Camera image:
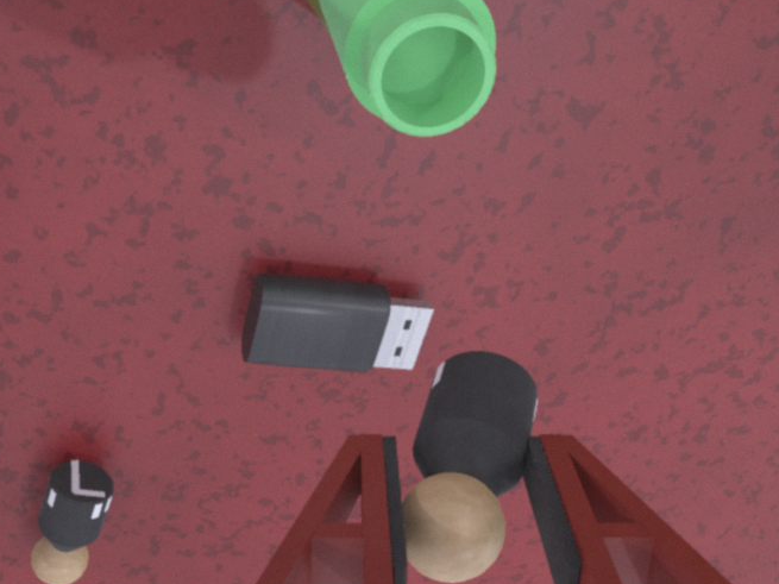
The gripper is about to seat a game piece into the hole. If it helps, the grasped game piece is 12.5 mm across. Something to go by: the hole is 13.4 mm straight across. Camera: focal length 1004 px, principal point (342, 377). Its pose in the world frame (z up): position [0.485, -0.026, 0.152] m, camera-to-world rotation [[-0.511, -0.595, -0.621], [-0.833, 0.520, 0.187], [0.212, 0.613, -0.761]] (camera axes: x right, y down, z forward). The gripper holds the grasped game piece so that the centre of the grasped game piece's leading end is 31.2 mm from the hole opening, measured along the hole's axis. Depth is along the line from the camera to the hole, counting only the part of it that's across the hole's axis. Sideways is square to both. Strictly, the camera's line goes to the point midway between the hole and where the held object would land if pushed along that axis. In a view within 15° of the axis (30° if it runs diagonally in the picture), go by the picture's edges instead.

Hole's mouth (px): (433, 78)
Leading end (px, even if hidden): (485, 388)
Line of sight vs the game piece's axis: 42.5°
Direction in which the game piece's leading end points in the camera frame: [0.27, -0.65, 0.71]
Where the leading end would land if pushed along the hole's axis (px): (428, 244)
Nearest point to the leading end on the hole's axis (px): (500, 208)
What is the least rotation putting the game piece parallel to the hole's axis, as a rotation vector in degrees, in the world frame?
[21, -11, 1]
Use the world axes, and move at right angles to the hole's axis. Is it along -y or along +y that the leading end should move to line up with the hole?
-y
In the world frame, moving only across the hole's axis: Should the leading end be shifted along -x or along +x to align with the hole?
+x
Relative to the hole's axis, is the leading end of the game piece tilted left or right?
Right
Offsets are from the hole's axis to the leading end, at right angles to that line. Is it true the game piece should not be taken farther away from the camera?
Yes
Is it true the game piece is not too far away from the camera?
No
